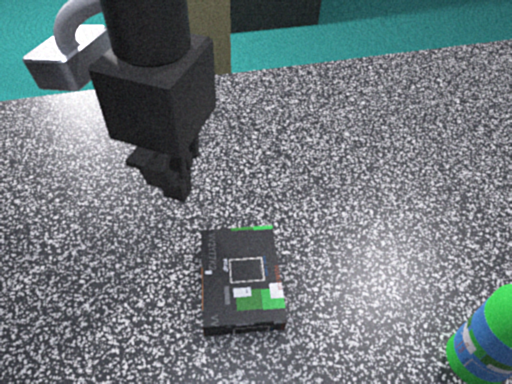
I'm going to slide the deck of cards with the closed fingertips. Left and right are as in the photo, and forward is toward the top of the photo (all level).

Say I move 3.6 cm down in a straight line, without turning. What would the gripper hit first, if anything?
The table
